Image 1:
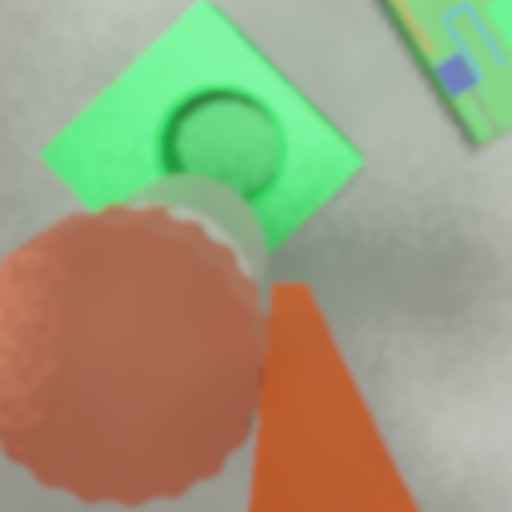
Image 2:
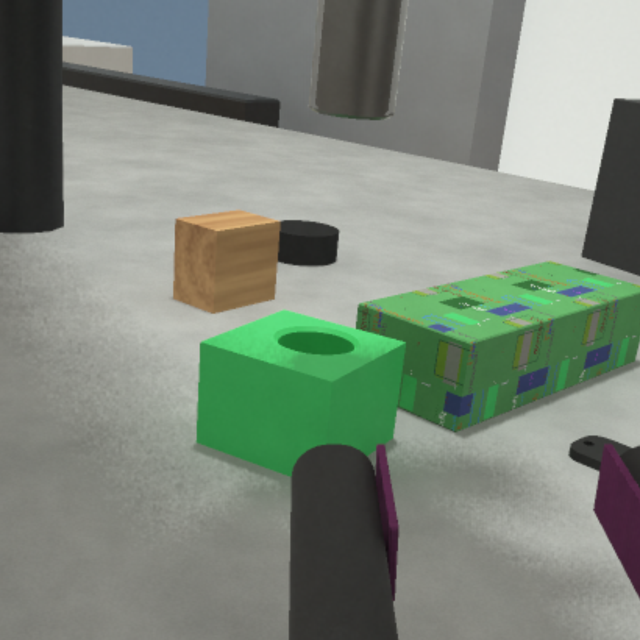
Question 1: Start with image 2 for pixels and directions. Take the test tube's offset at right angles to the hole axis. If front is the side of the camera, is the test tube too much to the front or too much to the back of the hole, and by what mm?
Too much to the front, 10.1 mm.
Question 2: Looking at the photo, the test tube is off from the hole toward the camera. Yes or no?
Yes
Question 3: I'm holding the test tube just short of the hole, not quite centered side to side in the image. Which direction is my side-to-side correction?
Leftward.
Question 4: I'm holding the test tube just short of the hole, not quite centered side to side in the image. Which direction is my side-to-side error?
Rightward.
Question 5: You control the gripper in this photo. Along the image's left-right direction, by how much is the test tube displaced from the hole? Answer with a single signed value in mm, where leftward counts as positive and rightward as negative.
-3.9 mm
